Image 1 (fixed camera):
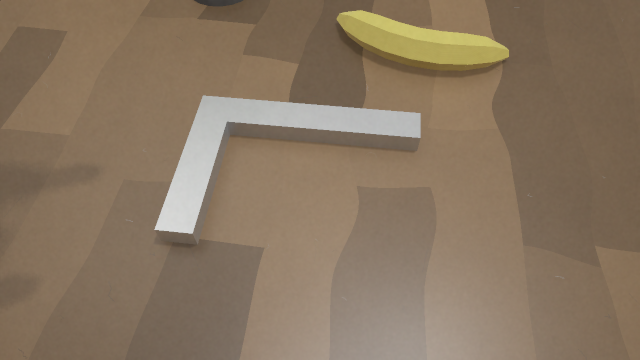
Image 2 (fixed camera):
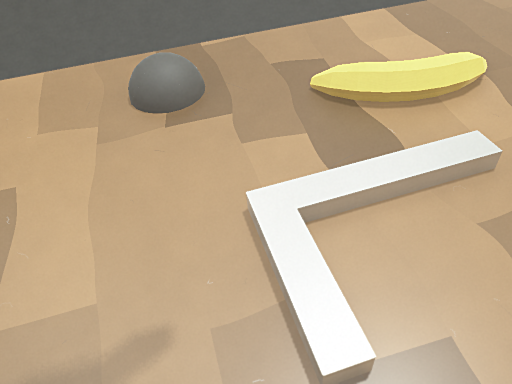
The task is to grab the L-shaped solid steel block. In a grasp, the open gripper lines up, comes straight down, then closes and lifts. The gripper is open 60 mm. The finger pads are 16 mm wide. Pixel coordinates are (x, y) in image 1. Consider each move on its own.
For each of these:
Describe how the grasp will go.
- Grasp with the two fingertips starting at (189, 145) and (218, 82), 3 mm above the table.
A finger hits the L-shaped solid steel block on the way in.
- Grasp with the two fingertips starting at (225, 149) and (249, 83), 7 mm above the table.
A finger hits the L-shaped solid steel block on the way in.
